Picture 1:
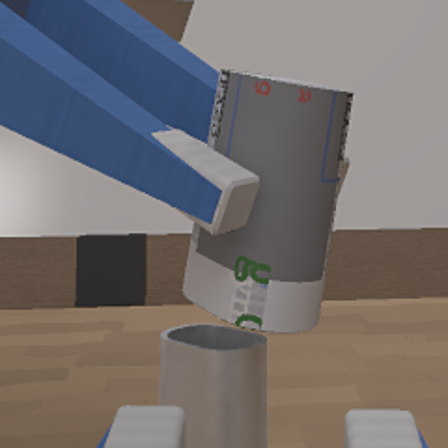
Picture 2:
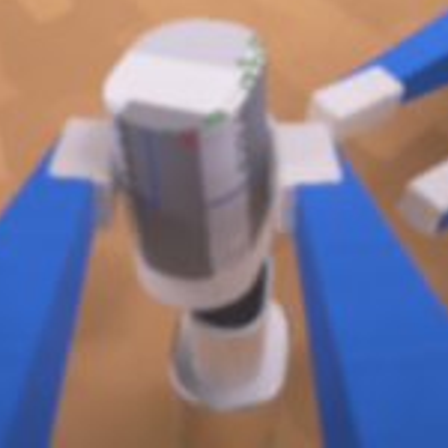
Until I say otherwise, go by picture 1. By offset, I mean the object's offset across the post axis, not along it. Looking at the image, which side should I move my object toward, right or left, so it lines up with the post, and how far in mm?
Left, 5 mm

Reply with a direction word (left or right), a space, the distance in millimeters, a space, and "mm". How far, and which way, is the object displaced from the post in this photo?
right 5 mm

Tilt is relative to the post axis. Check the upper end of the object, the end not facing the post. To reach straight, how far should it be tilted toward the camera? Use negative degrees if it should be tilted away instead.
-3.2°

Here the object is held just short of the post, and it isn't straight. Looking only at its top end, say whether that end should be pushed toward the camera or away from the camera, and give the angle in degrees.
Away from the camera, 3.2°

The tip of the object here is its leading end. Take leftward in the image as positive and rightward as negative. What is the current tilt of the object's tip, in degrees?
9.7°

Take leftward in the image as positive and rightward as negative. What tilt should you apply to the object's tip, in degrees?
-9.7°

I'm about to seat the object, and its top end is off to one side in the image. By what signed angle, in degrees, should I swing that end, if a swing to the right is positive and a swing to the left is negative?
-9.7°
